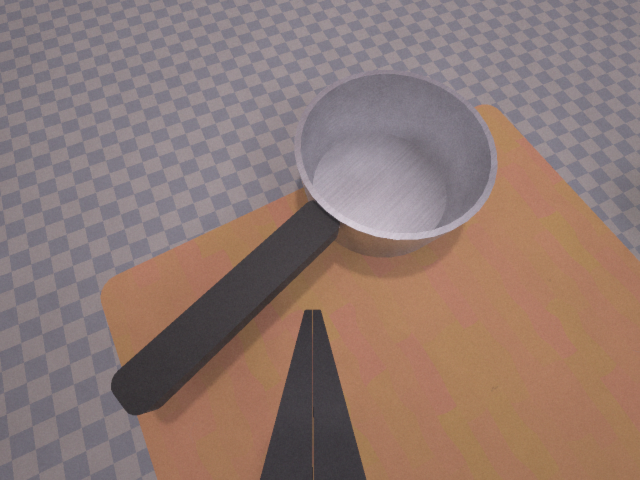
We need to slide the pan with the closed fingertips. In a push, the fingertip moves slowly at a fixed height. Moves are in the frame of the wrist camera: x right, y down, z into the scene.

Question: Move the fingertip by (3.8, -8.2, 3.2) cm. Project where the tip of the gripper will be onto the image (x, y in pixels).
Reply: (379, 159)

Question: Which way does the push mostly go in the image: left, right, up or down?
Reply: up

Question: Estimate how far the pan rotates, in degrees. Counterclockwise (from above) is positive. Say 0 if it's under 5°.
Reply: 0

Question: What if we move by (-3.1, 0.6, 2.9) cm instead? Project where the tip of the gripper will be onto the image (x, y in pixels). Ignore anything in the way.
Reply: (258, 313)

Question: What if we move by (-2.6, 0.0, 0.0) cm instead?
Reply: (257, 314)
